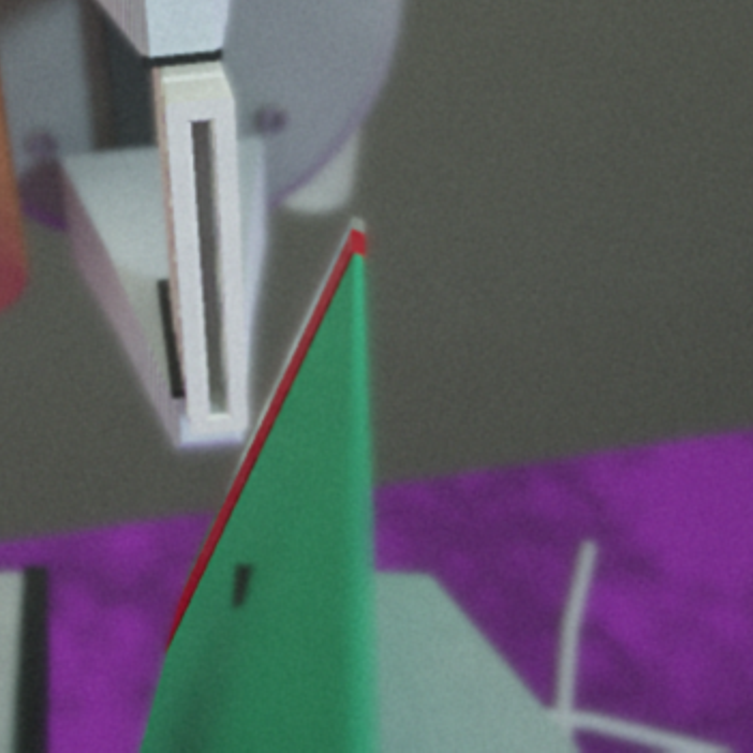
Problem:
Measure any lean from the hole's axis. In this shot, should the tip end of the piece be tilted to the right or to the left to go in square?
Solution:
It should be tilted to the left.
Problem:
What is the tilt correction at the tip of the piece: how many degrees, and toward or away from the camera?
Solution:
17° toward the camera
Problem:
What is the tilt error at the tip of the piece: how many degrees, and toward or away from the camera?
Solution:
17° away from the camera
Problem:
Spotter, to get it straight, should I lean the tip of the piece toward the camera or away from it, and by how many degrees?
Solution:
Toward the camera, 17°
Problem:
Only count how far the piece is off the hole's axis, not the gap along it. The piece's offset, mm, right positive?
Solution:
2.2 mm
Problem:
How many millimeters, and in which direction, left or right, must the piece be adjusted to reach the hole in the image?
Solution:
2.2 mm, left
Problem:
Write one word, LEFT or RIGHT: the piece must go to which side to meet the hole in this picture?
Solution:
LEFT
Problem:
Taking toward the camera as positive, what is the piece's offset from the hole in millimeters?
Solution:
1.9 mm
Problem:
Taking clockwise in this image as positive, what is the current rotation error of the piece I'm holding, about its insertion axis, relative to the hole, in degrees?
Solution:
+25°
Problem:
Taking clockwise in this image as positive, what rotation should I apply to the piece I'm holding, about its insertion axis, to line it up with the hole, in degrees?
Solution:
-25°
